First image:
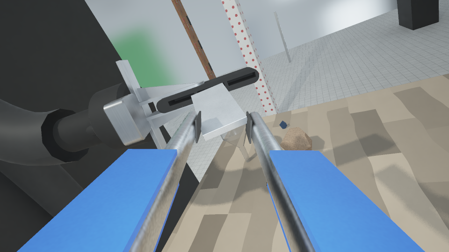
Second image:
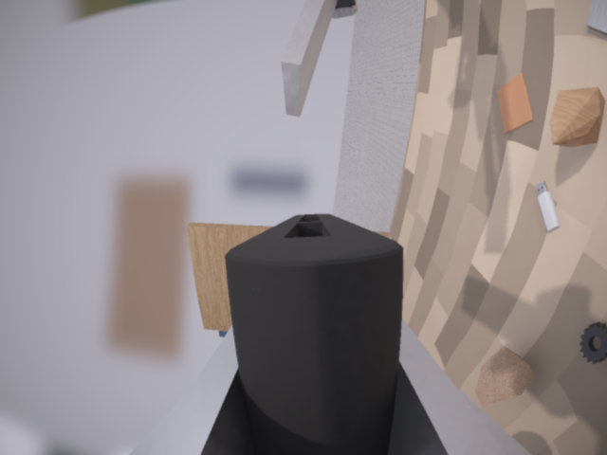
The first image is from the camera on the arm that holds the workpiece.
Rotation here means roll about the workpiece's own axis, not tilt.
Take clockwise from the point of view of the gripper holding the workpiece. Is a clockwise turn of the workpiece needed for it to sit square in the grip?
Yes
